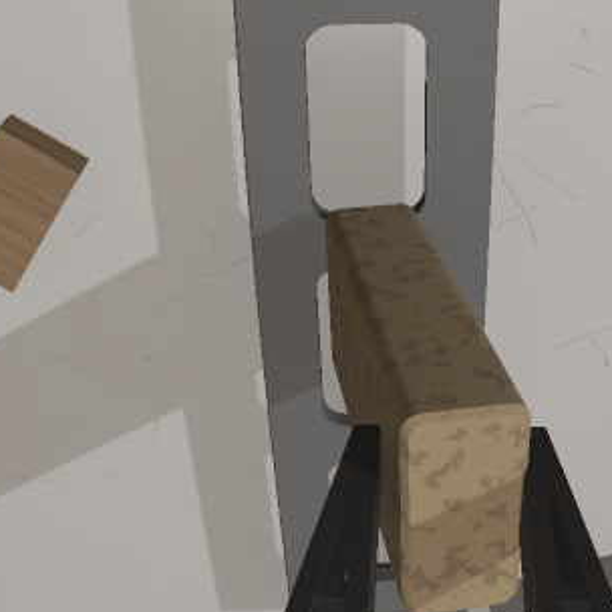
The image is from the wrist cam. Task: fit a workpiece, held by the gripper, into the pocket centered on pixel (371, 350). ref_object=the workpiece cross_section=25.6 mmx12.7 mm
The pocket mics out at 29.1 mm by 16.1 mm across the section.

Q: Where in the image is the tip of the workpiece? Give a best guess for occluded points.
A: (371, 286)
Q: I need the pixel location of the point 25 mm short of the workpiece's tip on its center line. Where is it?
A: (405, 371)
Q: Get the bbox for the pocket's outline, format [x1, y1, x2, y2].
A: [314, 265, 424, 427]
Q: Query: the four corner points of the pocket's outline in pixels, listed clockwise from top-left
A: (314, 268), (424, 265), (422, 423), (324, 427)
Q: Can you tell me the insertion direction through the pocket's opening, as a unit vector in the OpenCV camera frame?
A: [-0.06, -0.65, 0.76]
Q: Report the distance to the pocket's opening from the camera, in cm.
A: 15.3 cm
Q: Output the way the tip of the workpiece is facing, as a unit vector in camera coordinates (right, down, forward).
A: [-0.21, -0.59, 0.78]
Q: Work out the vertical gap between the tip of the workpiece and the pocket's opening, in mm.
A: 3
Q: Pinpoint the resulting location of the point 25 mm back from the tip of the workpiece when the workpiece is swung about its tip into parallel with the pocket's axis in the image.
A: (375, 384)
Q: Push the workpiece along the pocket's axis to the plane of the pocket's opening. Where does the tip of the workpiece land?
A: (371, 276)
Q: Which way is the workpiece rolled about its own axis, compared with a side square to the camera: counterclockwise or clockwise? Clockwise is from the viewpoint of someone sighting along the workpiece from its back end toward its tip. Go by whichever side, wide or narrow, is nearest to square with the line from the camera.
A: Clockwise
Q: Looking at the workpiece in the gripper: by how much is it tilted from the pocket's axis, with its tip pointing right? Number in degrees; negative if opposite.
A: -9
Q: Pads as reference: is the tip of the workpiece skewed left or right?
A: Left
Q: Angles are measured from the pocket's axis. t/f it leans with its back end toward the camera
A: true
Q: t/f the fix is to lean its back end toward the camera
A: false
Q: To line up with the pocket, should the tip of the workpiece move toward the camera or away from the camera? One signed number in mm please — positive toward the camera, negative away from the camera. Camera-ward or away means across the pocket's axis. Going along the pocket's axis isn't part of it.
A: -13
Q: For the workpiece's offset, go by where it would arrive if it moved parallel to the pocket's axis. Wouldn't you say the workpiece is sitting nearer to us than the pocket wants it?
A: Yes
